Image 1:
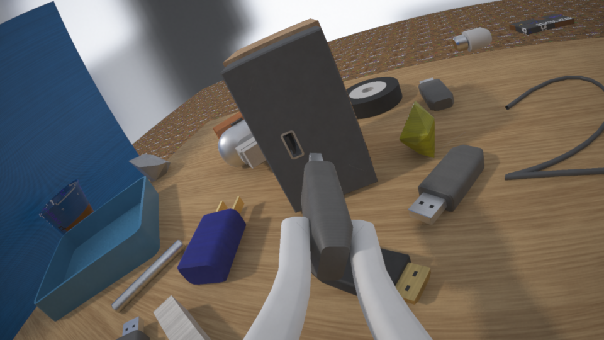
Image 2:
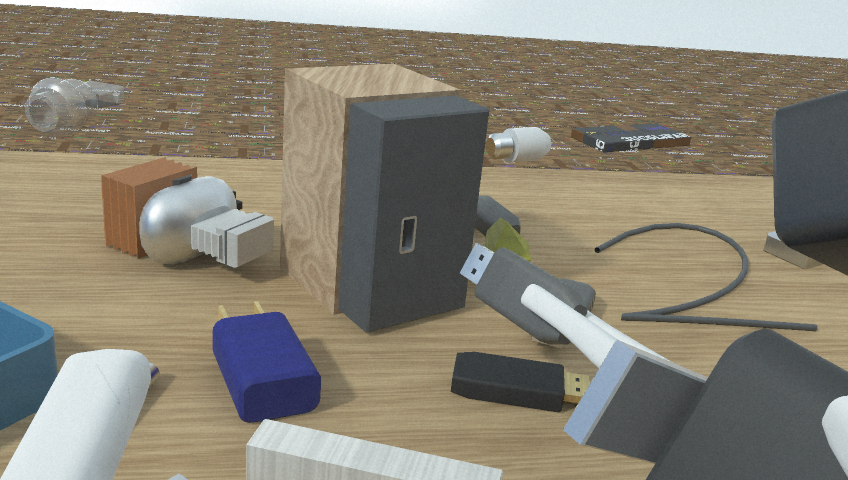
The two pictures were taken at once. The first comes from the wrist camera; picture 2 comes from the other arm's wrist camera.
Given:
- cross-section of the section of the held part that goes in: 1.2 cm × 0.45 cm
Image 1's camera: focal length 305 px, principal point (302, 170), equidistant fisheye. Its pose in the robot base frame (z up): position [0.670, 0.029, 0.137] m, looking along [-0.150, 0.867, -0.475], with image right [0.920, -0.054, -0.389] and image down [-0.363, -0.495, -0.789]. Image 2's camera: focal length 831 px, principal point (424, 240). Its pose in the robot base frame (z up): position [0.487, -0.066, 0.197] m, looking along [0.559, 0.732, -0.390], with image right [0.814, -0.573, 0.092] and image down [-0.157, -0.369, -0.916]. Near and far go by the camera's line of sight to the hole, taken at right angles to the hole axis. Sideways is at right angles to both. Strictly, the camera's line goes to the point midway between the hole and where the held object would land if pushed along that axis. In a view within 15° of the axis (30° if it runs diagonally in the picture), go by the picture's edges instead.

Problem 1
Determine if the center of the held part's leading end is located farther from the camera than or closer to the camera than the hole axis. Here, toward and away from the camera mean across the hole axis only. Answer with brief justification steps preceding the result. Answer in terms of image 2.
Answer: Image 2: tip at (471, 259), hole at (408, 234)
Image 1: tip at (313, 166), hole at (292, 145)
Let g be the gap along the axis, d the offset away from image 2's camera, and s the offset downward in image 2
s ≈ -4.7 mm
In image 2 it looks 22.7 mm out along the axis: 0.67 g + 0.74 d + 0.01 s = 22.7
In image 1 it looks 7.5 mm across the axis (right is positive): 0.97 d - 0.25 s = 7.5
Solving: g = 26.7 mm, d = 6.5 mm
Answer: Farther
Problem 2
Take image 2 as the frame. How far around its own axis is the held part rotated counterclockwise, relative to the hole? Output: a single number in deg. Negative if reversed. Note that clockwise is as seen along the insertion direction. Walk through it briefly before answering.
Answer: Across its tip, its midline runs from (463, 274) to (479, 244)
Matched to the hole, that would run from (469, 275) to (473, 243)
So it's rolled about 28° clockwise
Answer: -28
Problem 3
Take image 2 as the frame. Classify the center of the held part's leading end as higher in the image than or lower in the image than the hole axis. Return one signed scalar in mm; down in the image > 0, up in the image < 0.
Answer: -4.7
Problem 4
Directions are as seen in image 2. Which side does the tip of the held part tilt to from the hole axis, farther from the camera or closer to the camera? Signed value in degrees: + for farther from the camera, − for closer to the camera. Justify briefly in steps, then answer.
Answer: Tip at (471, 259)
20 mm back along its center line: (509, 283)
If it were straight, that would be at (509, 283)
The difference has a component of 0.5 px farther from the camera
At about 2.01 px/mm, that's 0.5 / 2.01 = 0.2 mm
Its back end leans asin(0.2 / 20) = 1° that way, so its tip points closer to the camera
Answer: -1
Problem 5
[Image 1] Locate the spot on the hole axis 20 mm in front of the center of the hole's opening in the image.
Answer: (293, 166)
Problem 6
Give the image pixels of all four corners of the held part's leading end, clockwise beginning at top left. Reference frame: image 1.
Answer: (309, 152), (321, 153), (317, 180), (306, 179)
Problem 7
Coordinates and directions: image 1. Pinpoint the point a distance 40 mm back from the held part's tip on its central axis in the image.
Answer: (328, 239)
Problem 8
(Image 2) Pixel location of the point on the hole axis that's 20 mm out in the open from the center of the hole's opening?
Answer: (440, 256)
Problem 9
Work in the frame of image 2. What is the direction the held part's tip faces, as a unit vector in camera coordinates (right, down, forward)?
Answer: [-0.58, -0.38, 0.72]
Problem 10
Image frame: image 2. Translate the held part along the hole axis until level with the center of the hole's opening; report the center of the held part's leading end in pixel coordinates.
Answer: (426, 231)
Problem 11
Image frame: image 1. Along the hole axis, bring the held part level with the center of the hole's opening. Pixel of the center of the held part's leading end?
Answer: (308, 138)
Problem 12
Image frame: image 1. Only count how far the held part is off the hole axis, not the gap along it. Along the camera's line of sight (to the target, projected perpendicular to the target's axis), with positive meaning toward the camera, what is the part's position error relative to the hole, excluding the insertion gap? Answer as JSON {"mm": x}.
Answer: {"mm": 2.5}
